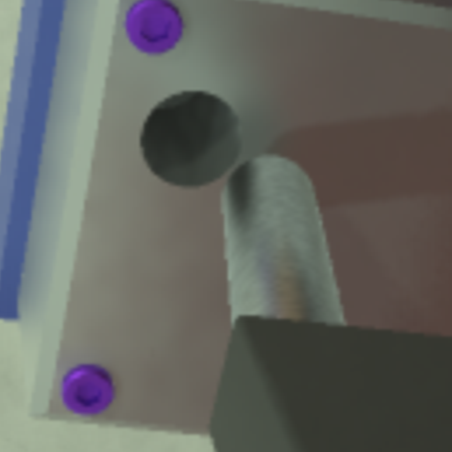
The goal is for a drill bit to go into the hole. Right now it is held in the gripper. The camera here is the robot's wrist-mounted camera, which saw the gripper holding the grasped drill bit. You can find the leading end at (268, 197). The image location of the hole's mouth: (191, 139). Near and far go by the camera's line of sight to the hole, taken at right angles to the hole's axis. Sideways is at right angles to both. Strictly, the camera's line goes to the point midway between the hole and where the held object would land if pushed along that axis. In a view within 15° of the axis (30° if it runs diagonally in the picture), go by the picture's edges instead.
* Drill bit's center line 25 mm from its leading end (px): (283, 293)
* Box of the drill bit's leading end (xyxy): [231, 162, 305, 232]
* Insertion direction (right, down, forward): [0.01, -0.42, 0.91]
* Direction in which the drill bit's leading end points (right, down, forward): [0.14, -0.36, 0.92]
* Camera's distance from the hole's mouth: 17.5 cm
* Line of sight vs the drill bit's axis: 19 degrees
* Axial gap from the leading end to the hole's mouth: 8 mm
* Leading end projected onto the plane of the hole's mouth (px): (255, 169)
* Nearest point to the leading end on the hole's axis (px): (202, 167)

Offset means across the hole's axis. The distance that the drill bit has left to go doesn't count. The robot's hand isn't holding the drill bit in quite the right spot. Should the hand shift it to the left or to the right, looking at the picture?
It should shift it to the left.

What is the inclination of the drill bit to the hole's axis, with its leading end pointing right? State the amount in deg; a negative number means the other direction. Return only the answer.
5

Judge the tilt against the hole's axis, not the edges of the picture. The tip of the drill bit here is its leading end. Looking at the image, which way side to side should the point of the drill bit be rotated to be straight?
Left

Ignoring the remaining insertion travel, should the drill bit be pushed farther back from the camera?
No.

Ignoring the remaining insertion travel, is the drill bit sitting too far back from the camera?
Yes.

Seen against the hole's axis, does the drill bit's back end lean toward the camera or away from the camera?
Toward
